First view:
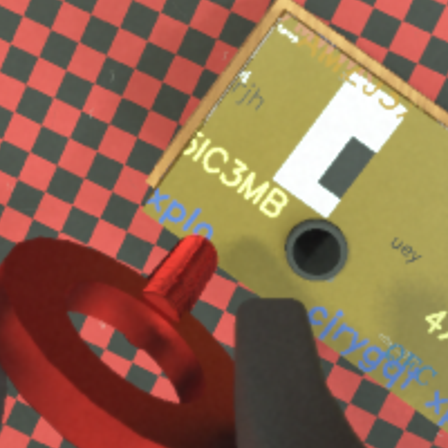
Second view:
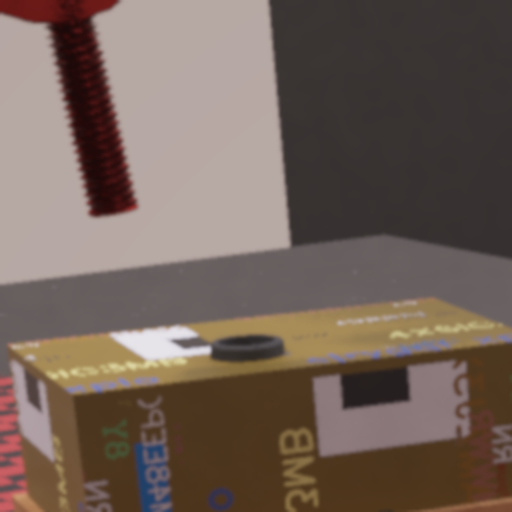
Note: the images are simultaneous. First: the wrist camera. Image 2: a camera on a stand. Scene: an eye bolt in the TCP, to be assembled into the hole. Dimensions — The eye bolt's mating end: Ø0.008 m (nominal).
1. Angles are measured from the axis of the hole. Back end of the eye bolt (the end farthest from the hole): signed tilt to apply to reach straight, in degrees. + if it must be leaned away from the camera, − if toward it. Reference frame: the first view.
4°
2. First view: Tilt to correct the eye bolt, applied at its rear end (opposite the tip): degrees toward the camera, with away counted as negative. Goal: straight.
-4°
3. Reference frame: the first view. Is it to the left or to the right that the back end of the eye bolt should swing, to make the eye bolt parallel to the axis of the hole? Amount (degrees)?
Right, 5°
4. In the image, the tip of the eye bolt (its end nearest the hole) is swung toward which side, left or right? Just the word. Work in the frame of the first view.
right
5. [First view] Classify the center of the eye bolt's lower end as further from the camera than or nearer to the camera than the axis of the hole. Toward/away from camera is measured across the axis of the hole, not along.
Nearer
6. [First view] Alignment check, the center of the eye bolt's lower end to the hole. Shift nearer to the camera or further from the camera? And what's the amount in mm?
Further, 5.0 mm
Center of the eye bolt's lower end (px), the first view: [195, 257]
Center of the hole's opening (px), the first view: [316, 252]
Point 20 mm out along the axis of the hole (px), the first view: [322, 289]
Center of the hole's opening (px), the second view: [246, 340]
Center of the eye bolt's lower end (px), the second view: [114, 212]
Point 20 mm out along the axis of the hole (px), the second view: [234, 214]
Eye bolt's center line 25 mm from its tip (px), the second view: [74, 41]
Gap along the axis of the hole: 22.9 mm
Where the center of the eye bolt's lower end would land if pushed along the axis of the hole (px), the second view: [131, 363]
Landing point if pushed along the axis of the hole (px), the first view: [206, 219]
